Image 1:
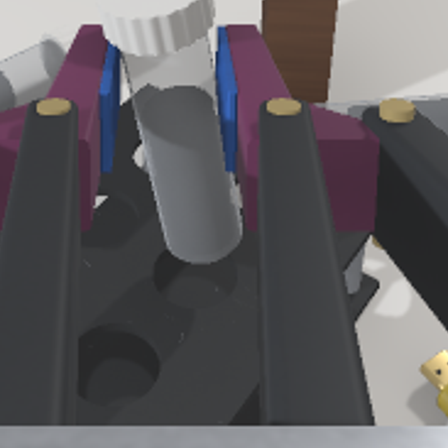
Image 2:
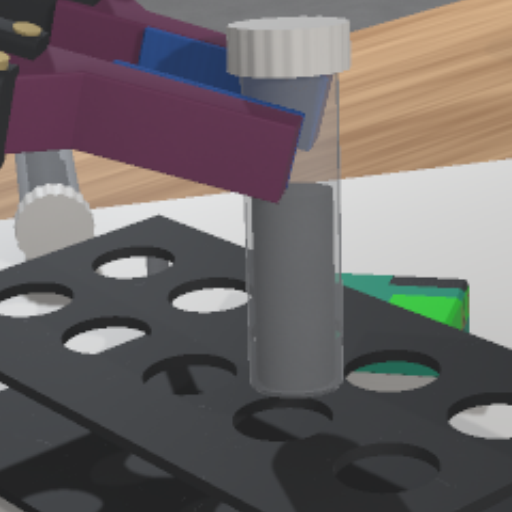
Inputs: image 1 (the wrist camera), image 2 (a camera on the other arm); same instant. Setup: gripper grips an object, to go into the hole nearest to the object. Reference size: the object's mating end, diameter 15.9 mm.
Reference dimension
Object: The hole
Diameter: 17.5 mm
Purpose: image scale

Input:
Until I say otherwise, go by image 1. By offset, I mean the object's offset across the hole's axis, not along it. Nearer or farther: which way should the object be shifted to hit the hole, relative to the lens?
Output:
Nearer
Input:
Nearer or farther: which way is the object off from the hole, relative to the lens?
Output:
Farther
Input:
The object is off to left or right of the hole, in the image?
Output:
Right
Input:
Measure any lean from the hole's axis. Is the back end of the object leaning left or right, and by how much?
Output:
Left, 10°
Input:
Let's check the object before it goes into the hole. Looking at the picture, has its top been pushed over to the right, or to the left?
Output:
Left
